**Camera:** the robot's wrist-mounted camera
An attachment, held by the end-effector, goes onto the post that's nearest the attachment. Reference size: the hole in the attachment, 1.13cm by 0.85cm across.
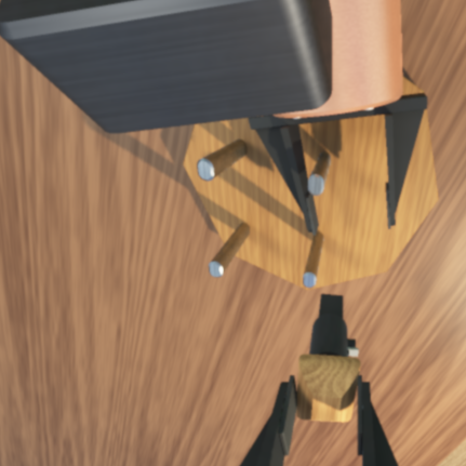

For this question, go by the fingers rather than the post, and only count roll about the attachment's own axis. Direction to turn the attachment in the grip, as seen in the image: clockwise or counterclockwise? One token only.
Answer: counterclockwise

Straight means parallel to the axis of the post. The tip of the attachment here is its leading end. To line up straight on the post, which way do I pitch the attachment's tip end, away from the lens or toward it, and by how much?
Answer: Toward the lens, 2.4°

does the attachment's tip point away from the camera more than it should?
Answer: yes

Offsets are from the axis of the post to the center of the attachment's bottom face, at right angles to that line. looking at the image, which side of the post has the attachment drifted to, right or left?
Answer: right

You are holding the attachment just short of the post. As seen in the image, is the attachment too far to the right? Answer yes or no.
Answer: Yes
